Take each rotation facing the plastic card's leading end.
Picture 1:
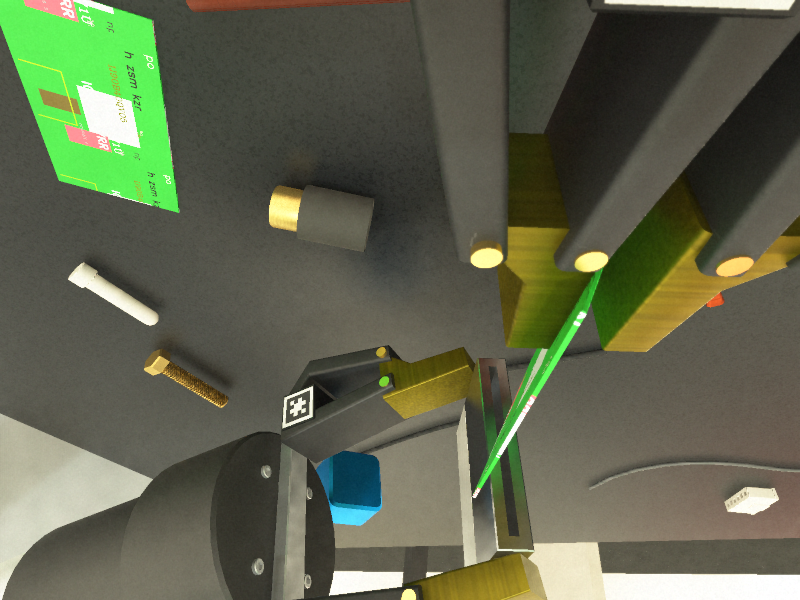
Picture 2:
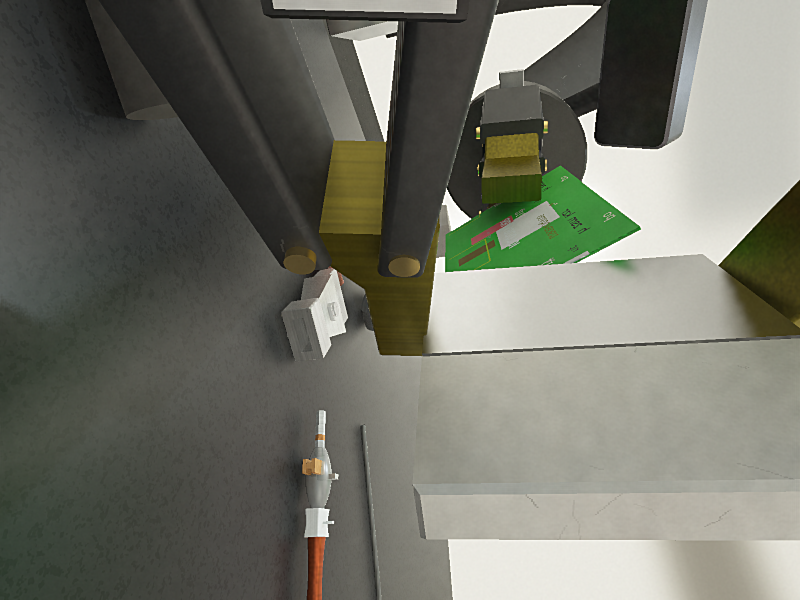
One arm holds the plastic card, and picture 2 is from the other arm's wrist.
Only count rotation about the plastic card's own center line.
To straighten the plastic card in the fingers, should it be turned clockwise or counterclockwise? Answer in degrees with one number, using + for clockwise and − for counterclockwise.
27
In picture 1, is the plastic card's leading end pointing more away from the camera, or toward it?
away
